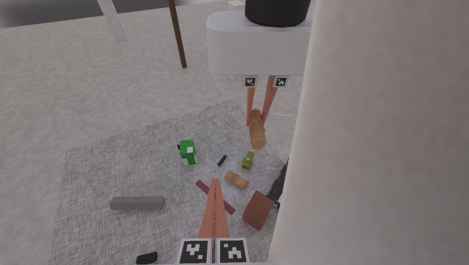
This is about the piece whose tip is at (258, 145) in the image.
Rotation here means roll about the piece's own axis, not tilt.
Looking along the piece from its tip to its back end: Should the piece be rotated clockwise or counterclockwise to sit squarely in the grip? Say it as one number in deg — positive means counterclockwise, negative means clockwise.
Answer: +11.2
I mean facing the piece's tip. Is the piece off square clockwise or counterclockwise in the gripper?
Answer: Clockwise
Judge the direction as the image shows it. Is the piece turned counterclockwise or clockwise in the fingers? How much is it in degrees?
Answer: Clockwise, 11.2°
